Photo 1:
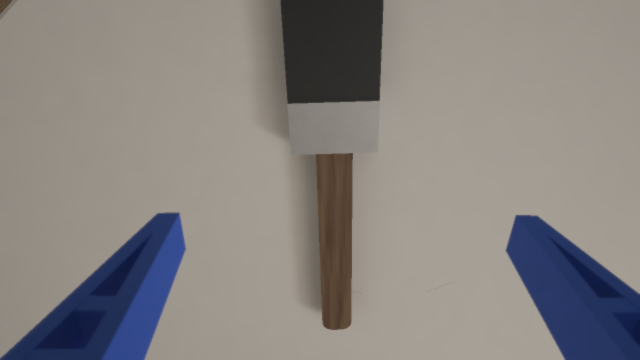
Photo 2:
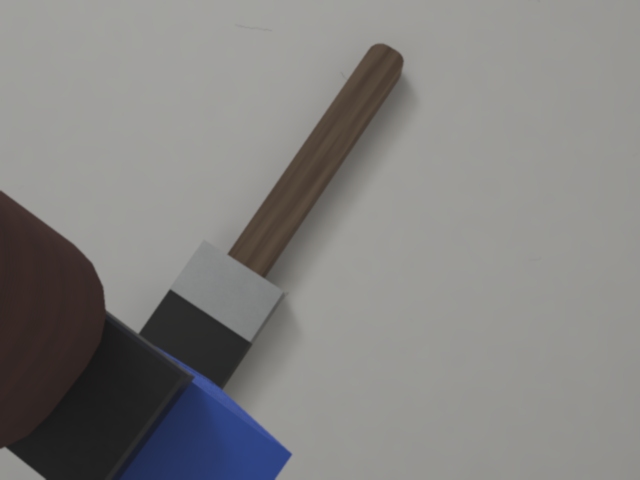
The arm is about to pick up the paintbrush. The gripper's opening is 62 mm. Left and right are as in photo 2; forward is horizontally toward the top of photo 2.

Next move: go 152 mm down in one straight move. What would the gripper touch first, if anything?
The table
